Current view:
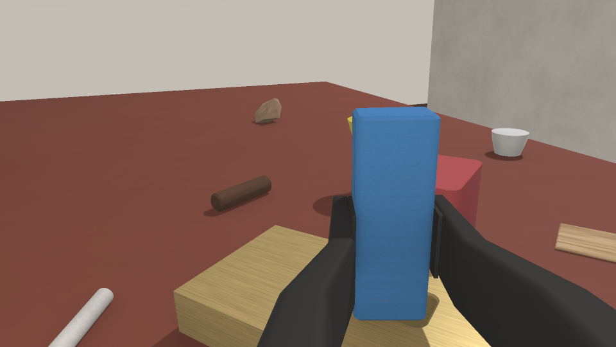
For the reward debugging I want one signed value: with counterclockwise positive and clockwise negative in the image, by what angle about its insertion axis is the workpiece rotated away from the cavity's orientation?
31°
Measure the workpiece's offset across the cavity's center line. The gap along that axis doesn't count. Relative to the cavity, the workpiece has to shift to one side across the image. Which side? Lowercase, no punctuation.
right
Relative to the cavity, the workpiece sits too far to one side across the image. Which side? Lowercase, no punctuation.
left
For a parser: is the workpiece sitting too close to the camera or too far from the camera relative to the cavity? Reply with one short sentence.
It is too close to the camera.
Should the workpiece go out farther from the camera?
Yes
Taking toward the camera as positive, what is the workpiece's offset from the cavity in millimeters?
3.7 mm
